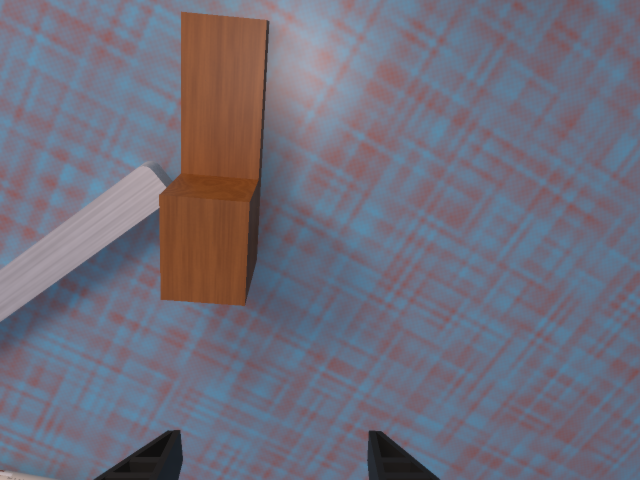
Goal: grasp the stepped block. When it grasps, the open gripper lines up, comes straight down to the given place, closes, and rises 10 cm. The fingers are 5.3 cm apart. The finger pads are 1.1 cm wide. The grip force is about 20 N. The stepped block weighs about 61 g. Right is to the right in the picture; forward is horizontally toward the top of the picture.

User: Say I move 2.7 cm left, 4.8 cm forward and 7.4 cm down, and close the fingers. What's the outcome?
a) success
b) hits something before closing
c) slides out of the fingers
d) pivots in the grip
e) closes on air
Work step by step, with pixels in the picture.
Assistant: Open fingertips: (145, 208) and (284, 209)
Their height above the table: 4.6 cm
Way in: clear.
The fingers overlap it by 0.3 cm from their tips.
Width at the pads: 3.3 cm
Once gripped, the pads press on it head-on.
Weight: about 61 g
Center of mass: (217, 192), 0.1 cm horizontally from the middle of where it's gripped
The pads can hold that.
Answer: a
